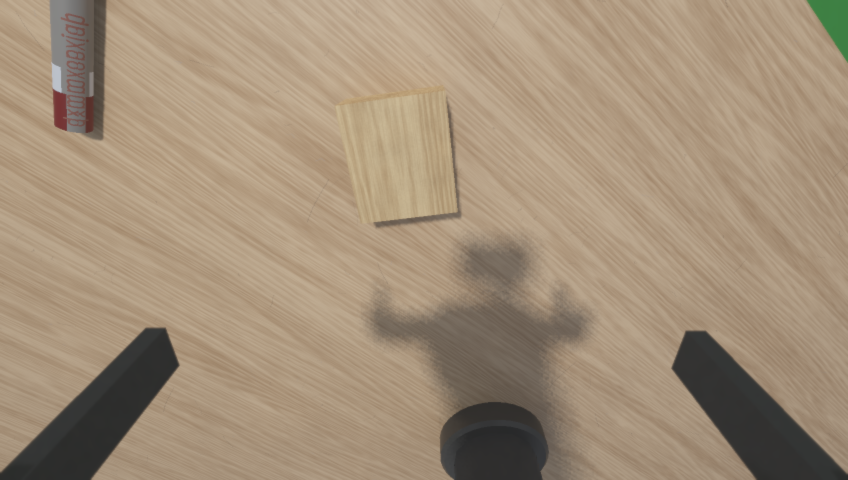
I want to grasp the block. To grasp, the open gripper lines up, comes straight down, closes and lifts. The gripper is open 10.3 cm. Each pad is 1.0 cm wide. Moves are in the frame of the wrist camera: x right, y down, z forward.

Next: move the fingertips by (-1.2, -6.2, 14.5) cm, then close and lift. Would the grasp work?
Yes.
